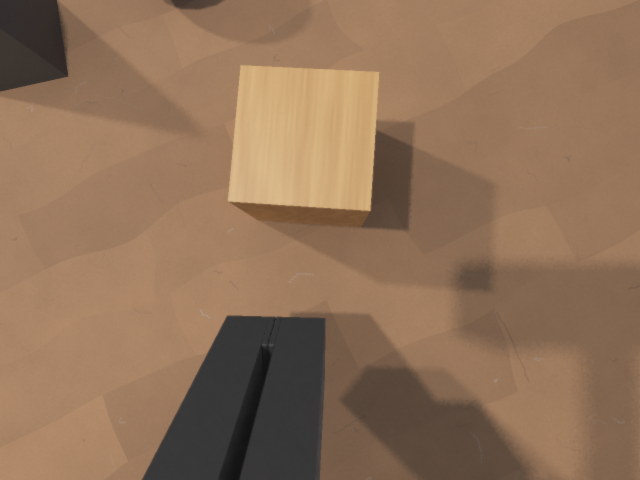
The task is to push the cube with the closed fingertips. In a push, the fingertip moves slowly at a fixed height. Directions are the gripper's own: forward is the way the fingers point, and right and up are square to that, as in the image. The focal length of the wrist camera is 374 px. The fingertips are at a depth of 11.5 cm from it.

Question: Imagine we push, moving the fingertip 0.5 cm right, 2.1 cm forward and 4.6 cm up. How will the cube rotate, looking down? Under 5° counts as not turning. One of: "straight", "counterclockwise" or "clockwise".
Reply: straight

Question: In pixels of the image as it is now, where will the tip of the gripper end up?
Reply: [299, 183]

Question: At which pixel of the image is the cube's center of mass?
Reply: [309, 157]
